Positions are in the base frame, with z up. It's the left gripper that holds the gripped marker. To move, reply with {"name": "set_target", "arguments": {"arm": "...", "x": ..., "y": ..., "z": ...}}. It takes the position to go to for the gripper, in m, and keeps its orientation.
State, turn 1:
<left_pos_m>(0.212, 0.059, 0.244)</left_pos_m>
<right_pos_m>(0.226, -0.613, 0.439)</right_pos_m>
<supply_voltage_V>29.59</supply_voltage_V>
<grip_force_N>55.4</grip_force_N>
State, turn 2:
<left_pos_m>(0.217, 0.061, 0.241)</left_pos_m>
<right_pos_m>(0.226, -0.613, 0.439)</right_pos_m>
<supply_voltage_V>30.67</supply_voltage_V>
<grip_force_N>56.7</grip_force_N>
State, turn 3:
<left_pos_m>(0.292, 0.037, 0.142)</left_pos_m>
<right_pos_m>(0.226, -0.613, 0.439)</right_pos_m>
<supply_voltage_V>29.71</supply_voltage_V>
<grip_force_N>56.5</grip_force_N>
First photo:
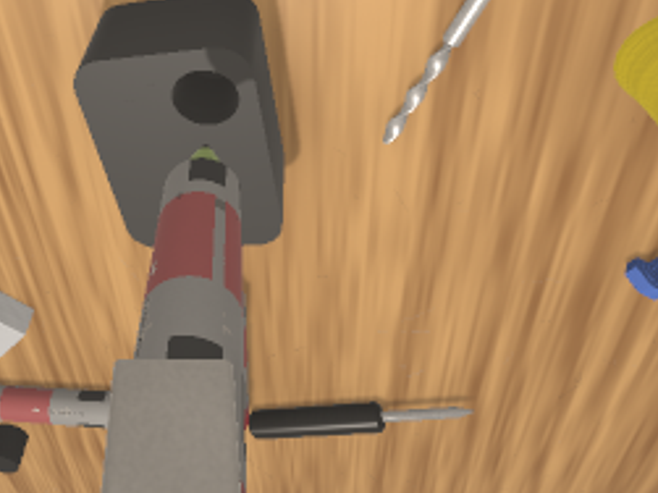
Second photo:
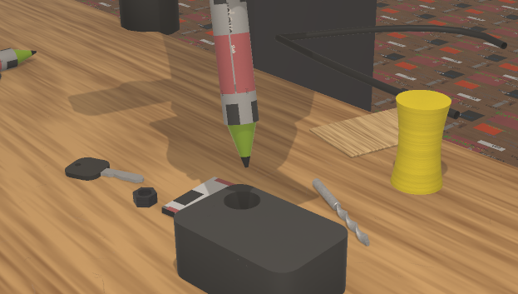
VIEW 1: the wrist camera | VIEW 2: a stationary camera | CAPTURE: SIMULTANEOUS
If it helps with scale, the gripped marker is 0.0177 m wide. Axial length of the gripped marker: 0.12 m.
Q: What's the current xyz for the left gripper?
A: (0.292, 0.037, 0.142)
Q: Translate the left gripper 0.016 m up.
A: {"name": "set_target", "arguments": {"arm": "left", "x": 0.292, "y": 0.037, "z": 0.158}}
